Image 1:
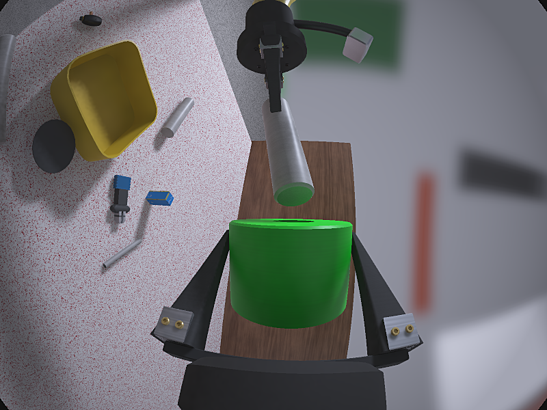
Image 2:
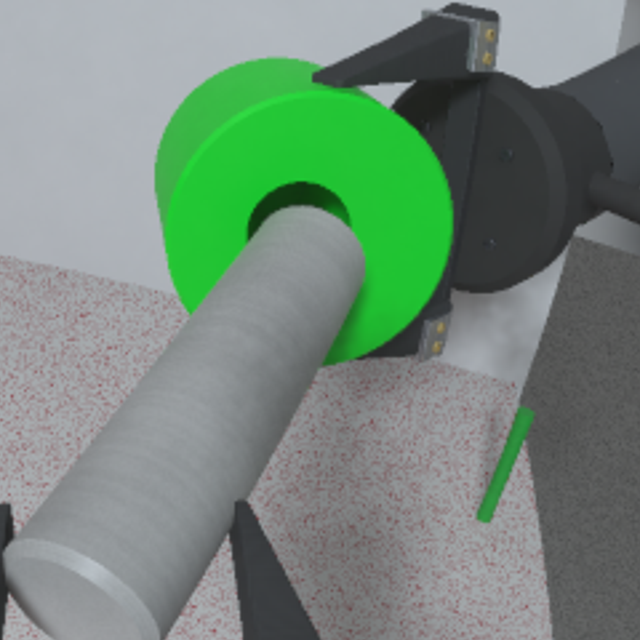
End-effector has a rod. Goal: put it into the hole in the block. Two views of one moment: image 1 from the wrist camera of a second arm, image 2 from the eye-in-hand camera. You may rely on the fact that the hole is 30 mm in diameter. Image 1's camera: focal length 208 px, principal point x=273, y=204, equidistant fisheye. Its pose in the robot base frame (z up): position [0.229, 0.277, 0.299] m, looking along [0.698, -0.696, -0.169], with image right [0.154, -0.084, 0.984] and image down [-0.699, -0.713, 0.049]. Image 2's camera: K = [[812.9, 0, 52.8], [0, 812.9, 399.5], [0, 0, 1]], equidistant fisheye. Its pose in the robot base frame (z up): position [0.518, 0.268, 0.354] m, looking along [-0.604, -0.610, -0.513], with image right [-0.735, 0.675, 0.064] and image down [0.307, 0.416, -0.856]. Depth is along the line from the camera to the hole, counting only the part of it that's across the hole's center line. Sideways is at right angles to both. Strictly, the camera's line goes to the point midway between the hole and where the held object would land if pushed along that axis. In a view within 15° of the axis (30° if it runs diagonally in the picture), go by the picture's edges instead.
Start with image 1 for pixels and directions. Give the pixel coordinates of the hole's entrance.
x=293, y=221
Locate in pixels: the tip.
x=294, y=197
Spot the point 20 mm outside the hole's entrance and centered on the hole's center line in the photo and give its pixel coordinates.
x=294, y=193
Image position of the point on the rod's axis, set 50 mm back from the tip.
x=284, y=148
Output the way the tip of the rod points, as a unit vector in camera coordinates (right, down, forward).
[0.11, 0.85, -0.52]
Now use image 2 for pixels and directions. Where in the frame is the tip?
x=312, y=255
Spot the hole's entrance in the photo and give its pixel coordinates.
x=299, y=233
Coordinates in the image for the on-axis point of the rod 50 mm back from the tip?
x=240, y=367
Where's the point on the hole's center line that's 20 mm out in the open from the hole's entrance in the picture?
x=316, y=262
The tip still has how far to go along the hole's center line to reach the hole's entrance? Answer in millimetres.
17.2 mm
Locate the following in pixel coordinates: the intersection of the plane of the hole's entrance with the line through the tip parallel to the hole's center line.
x=298, y=231
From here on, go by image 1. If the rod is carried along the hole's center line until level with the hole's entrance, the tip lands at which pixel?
x=294, y=221
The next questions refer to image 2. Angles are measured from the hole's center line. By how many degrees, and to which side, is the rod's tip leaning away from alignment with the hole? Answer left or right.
30 degrees, right
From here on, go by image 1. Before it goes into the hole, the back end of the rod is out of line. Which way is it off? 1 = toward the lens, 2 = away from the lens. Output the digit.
2
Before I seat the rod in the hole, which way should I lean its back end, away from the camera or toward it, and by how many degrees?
Toward the camera, by 29 degrees.
